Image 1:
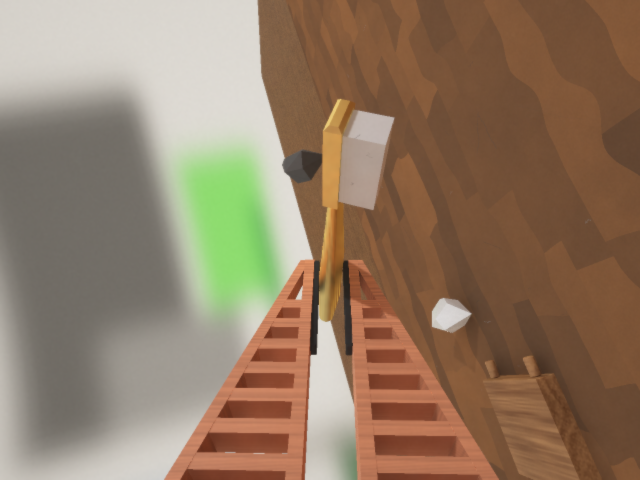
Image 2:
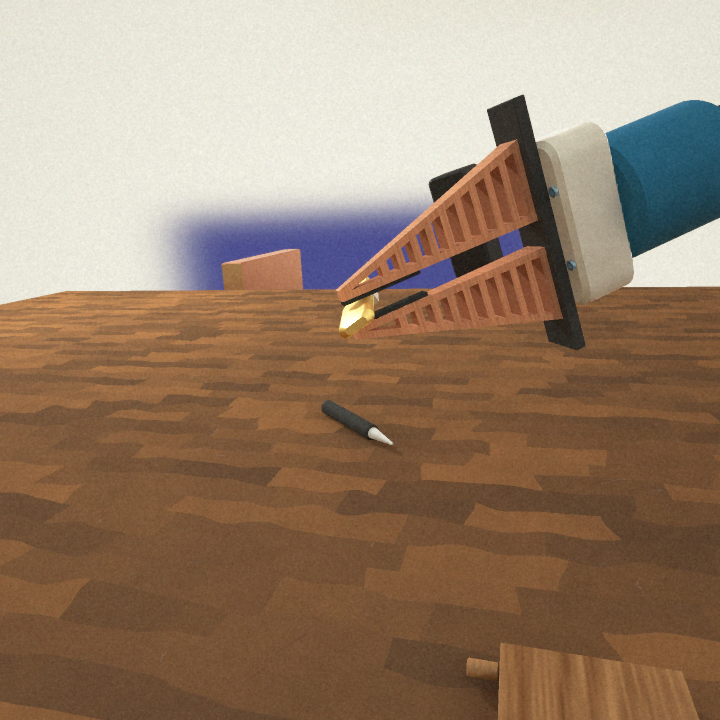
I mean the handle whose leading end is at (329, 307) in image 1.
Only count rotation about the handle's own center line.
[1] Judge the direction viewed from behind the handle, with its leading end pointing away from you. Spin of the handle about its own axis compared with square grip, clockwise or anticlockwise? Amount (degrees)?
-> clockwise, 16.6°

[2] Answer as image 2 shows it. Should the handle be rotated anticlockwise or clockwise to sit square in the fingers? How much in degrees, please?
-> clockwise, 16.6°

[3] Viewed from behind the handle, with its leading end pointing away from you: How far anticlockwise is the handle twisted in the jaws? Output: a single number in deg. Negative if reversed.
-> -16.6

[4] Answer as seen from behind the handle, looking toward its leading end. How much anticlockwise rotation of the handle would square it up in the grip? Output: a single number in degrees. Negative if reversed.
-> 16.6
